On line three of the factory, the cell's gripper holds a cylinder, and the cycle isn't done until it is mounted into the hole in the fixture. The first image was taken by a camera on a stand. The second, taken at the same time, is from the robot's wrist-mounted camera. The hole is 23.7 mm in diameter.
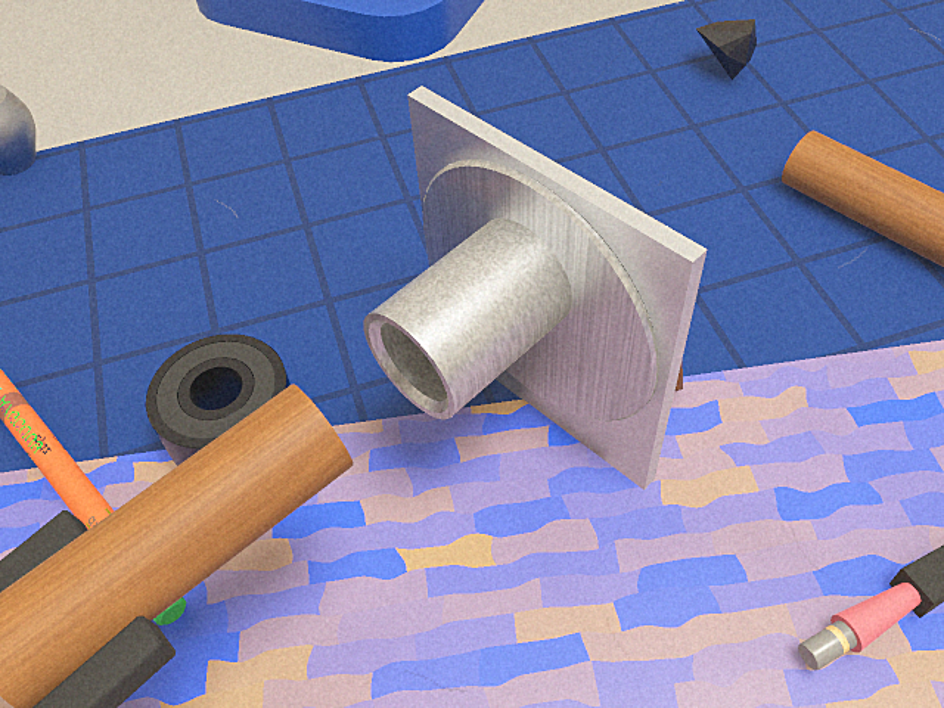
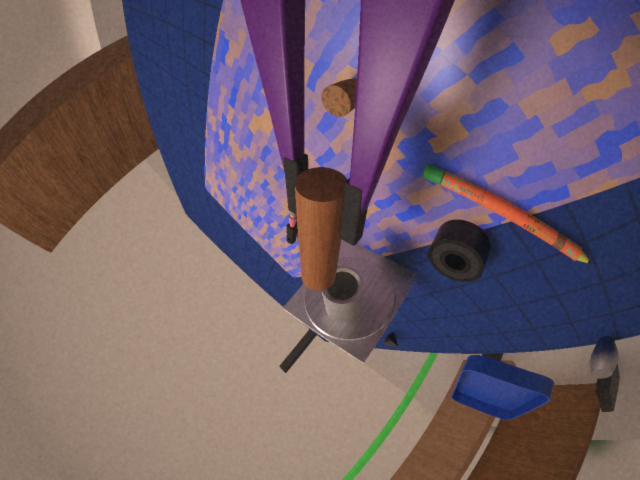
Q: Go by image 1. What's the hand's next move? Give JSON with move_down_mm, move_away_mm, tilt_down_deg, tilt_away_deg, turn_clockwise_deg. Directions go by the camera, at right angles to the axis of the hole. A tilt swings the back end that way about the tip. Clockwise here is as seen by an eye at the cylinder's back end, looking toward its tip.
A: {"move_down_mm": 2.0, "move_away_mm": 16.2, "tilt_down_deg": 3, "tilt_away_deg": -7, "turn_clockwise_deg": 0}
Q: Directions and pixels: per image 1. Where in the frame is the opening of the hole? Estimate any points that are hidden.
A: (407, 367)
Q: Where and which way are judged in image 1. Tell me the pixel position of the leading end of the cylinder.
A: (322, 425)
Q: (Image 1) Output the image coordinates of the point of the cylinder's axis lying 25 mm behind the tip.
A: (222, 499)
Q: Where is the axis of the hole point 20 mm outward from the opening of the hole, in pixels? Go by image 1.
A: (344, 418)
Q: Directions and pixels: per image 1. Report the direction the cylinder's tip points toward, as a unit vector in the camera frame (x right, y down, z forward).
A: [0.76, -0.57, 0.30]
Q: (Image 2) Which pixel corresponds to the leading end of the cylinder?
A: (318, 275)
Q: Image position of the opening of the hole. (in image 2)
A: (342, 284)
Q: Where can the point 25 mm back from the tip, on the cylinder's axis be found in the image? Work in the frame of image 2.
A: (319, 253)
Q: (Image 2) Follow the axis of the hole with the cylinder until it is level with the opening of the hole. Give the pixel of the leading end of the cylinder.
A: (322, 294)
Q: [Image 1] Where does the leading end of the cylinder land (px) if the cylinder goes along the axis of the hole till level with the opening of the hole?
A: (421, 344)
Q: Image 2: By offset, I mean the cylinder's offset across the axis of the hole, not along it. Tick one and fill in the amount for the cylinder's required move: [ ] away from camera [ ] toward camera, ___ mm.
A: Away from camera, 6.2 mm
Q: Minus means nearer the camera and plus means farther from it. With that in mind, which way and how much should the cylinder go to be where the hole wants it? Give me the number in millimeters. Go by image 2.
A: +6.2 mm
